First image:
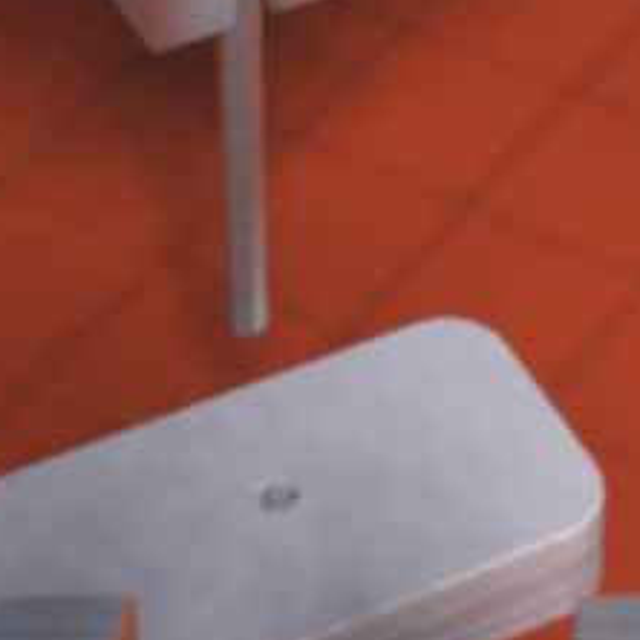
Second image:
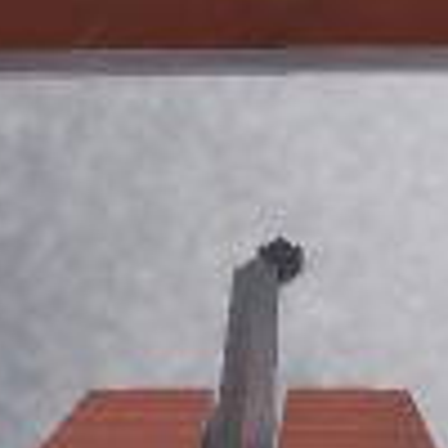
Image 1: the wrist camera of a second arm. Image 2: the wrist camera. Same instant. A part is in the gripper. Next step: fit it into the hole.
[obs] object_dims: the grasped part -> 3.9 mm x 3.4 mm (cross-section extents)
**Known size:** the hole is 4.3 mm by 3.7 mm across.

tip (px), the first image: [246, 325]
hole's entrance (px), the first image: [277, 494]
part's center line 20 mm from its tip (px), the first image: [242, 169]
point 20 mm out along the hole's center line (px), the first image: [263, 356]
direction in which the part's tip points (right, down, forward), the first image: [-0.08, 0.79, 0.61]
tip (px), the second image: [256, 281]
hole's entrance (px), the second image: [279, 261]
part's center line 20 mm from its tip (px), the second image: [251, 352]
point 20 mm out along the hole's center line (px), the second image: [261, 322]
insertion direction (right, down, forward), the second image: [-0.03, -0.10, 0.99]
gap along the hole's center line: 21 mm
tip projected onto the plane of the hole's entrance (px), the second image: [276, 220]
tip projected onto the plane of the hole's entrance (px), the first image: [262, 472]

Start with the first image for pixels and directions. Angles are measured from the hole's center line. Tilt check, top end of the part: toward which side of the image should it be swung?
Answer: Left

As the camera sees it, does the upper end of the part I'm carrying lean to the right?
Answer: Yes

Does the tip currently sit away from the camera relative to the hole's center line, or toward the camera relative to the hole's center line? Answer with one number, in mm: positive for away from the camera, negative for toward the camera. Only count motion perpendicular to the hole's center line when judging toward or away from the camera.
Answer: +3

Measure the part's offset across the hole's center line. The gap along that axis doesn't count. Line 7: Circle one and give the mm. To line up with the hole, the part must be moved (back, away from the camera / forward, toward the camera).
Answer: Forward, toward the camera, 3 mm

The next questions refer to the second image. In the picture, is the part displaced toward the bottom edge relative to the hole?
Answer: No
